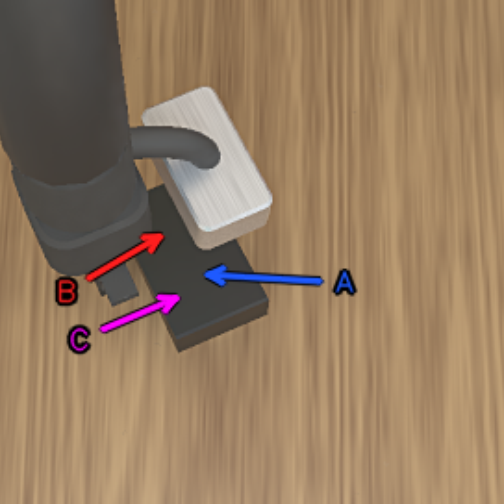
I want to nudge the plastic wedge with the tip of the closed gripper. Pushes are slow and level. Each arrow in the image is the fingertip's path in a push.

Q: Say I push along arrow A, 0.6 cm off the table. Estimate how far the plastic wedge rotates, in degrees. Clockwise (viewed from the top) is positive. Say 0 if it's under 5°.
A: 0
